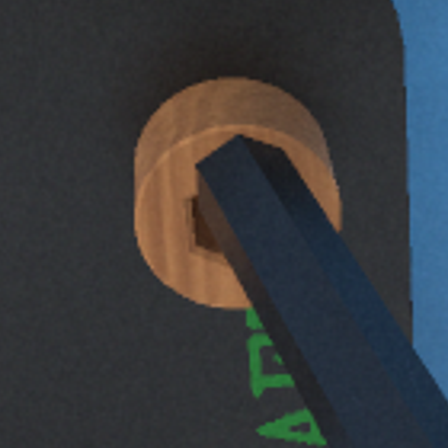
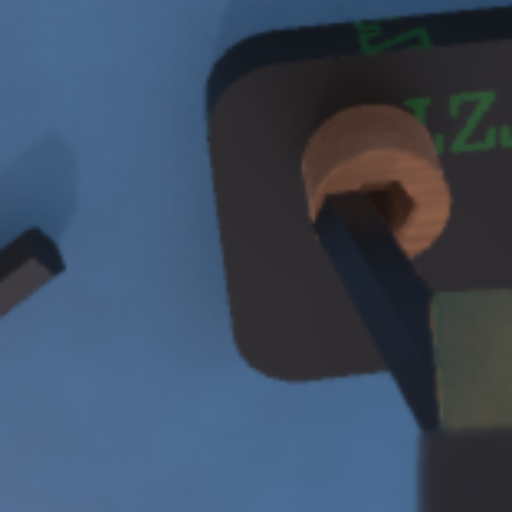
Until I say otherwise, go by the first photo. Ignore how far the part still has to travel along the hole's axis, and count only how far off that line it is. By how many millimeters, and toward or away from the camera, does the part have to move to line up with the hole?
5.3 mm away from the camera.

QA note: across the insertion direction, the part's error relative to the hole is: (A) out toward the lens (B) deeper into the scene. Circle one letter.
A

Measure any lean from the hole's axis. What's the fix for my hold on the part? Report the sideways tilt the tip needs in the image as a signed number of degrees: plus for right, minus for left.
13°

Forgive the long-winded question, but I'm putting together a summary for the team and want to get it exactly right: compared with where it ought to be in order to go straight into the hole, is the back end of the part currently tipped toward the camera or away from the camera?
Away

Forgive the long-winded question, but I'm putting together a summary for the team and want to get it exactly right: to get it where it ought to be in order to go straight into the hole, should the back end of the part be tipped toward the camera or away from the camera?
Toward
